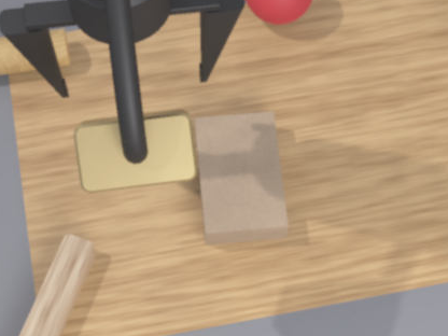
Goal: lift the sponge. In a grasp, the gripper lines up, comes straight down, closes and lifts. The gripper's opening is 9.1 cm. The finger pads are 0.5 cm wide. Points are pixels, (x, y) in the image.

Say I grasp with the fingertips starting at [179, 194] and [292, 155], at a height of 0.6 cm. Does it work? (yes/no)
yes
